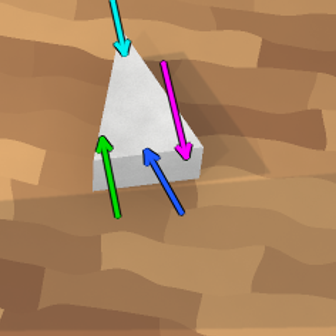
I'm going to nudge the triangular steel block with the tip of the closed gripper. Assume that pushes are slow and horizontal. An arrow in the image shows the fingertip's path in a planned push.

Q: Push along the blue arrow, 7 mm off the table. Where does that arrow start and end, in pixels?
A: From [181, 213] to [146, 151]

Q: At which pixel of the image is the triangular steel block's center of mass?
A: [137, 126]

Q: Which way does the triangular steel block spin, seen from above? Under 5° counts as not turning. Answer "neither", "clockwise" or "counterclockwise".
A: neither
